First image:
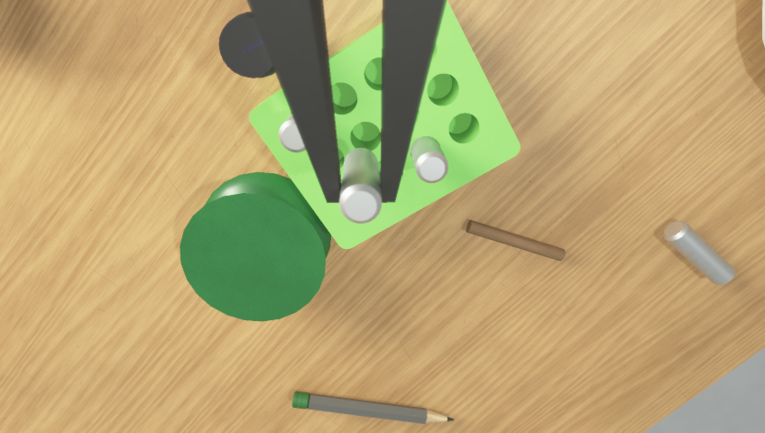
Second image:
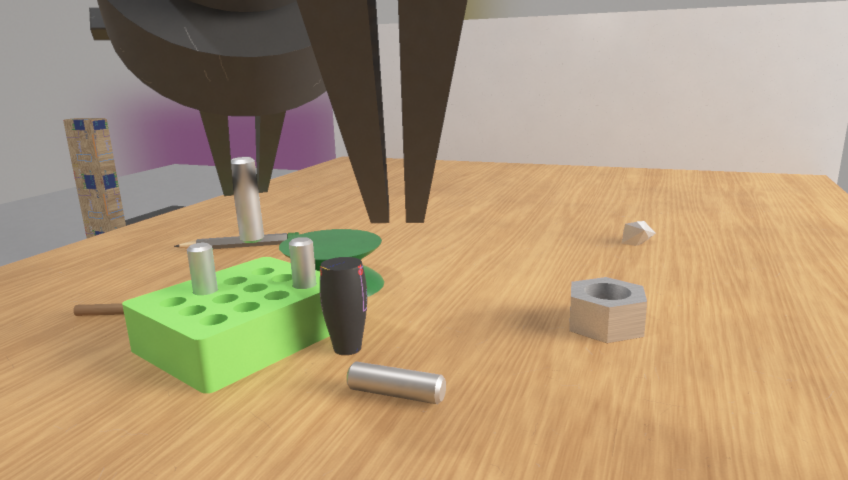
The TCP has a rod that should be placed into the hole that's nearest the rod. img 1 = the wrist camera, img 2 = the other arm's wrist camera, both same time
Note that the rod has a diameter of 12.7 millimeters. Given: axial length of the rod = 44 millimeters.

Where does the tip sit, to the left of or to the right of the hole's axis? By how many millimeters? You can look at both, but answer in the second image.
right, 1 mm

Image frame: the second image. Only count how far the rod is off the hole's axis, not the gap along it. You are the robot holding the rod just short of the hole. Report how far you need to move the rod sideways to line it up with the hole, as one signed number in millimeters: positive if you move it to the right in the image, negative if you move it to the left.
-1 mm
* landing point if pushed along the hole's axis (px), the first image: [362, 145]
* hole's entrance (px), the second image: [255, 287]
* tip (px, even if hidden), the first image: [361, 162]

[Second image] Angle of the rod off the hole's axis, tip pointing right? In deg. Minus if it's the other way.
1

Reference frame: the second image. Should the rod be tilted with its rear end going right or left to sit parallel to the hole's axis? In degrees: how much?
right, 1 degree
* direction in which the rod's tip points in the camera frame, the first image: [-0.04, -0.39, 0.92]
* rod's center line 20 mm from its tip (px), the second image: [247, 204]
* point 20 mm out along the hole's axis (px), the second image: [251, 252]
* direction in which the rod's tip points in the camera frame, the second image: [0.04, 0.95, 0.30]

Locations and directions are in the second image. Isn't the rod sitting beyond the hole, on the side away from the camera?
Yes

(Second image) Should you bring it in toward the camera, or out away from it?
In toward the camera
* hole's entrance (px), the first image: [365, 136]
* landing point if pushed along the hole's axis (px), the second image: [257, 285]
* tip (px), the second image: [252, 240]
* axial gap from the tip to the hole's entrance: 26 mm
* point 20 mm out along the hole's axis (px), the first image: [365, 149]
